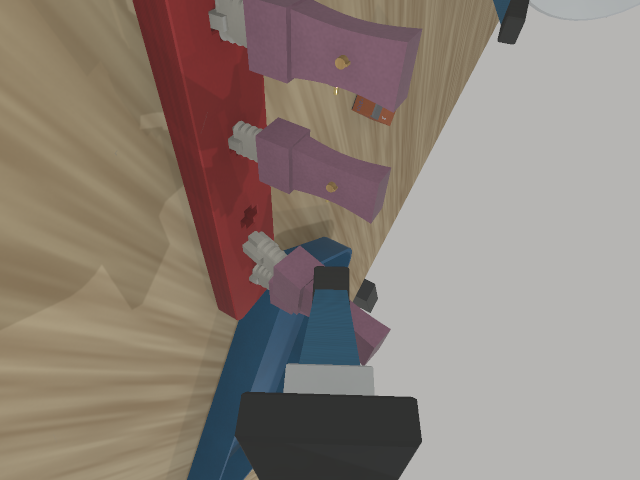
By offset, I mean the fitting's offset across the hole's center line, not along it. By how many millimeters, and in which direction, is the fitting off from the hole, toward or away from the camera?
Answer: 13 mm toward the camera
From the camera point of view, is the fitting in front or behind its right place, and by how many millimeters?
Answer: In front, 13 mm
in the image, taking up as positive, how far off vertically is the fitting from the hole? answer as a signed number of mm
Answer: -7 mm
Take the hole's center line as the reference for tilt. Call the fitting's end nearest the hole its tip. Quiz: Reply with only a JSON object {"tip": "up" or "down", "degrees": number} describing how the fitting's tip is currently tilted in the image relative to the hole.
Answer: {"tip": "up", "degrees": 13}
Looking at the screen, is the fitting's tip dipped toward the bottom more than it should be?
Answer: No
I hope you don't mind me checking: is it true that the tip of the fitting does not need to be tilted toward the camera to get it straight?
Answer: No
